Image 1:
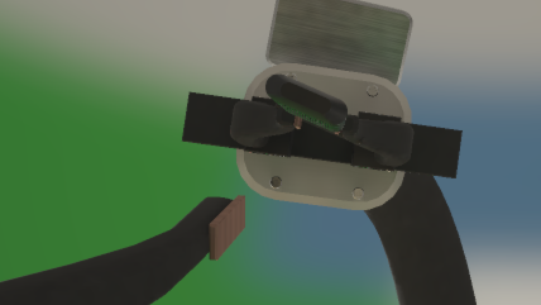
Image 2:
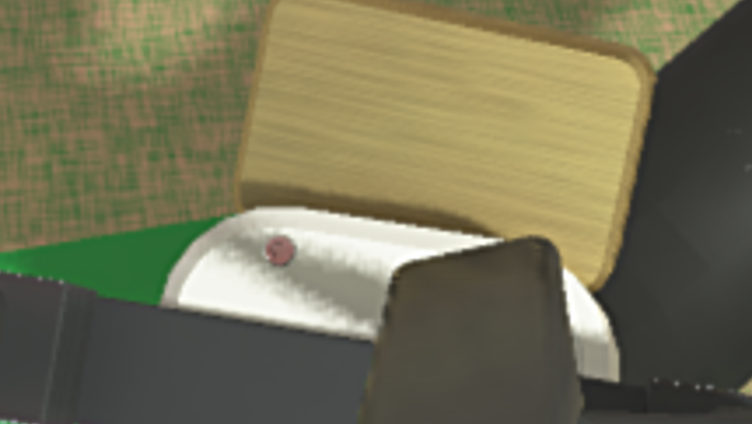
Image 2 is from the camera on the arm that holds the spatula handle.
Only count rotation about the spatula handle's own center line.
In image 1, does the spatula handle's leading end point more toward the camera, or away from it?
Toward
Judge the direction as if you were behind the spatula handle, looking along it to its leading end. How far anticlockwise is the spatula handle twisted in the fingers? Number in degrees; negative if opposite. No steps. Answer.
16
